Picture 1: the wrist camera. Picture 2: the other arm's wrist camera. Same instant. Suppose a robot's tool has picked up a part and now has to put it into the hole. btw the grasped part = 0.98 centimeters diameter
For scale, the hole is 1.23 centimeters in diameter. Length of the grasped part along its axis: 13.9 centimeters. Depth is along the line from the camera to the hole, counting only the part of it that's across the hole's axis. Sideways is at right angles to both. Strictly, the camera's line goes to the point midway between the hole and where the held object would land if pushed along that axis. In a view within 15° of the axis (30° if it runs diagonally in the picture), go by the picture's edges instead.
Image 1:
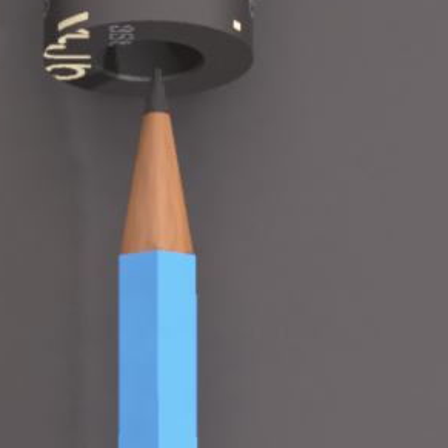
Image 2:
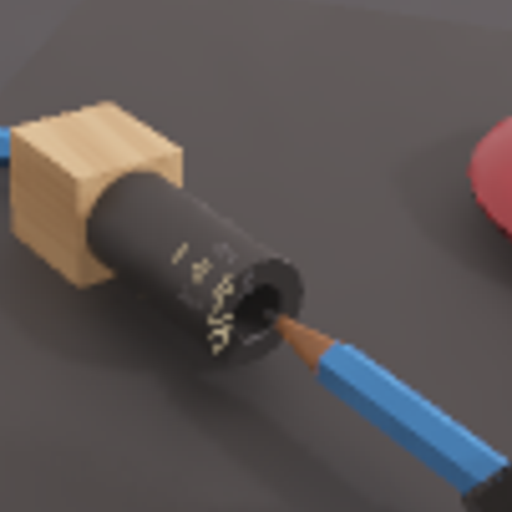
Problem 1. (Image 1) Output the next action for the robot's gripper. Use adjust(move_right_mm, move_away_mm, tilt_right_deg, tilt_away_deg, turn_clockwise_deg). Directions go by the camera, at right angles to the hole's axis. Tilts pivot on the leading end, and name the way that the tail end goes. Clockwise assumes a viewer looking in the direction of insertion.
adjust(-0.9, 0.6, 0, 0, 0)
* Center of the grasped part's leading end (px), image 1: [156, 69]
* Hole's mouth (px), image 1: [148, 61]
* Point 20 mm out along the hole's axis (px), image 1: [148, 231]
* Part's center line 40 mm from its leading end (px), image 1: [157, 415]
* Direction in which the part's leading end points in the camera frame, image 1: [0.00, -0.99, 0.11]
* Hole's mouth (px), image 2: [257, 312]
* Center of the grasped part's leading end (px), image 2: [264, 311]
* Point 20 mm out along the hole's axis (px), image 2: [318, 359]
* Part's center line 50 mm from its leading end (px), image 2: [429, 434]
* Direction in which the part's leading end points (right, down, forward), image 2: [-0.54, -0.46, 0.70]
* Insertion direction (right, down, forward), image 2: [-0.54, -0.46, 0.70]
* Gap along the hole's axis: 1.2 mm
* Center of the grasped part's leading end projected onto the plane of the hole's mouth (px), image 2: [260, 308]
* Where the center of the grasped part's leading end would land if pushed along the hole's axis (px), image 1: [156, 59]
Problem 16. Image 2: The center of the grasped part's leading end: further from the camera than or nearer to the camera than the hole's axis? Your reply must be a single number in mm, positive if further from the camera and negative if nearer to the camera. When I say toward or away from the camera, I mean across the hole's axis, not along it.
0.2
